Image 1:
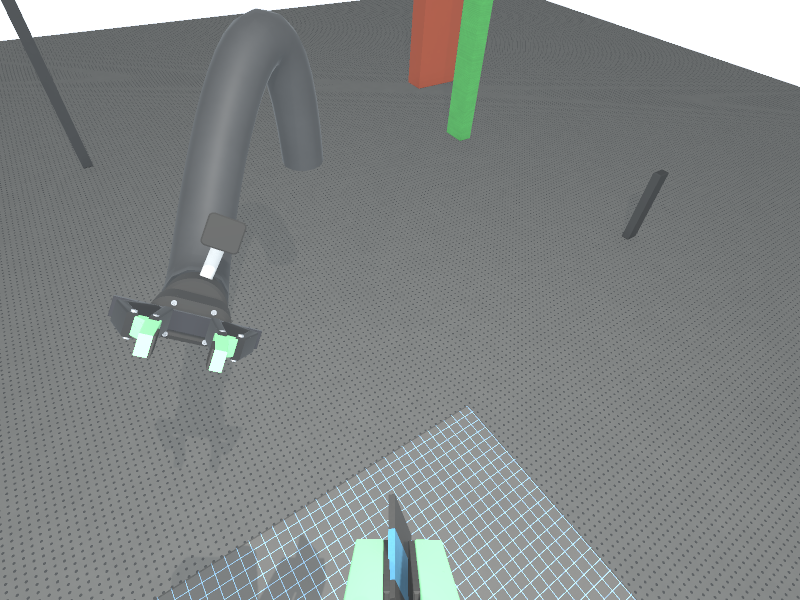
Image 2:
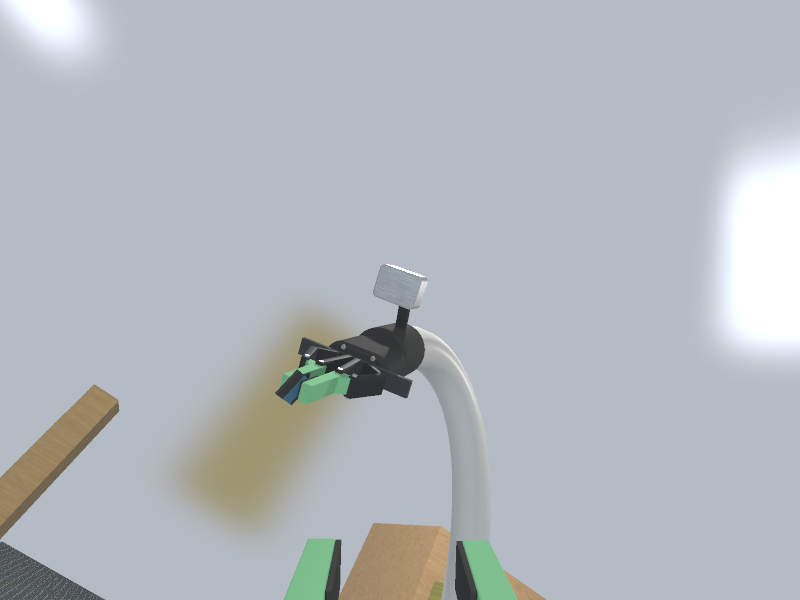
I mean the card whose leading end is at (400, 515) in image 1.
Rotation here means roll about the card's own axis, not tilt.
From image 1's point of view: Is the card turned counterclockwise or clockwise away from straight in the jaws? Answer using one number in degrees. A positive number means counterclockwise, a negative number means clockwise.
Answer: 16

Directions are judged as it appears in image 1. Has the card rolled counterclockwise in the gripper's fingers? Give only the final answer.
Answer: Yes

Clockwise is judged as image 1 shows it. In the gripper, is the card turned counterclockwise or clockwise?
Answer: Counterclockwise

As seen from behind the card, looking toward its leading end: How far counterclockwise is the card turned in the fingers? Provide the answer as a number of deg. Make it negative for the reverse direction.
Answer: 16
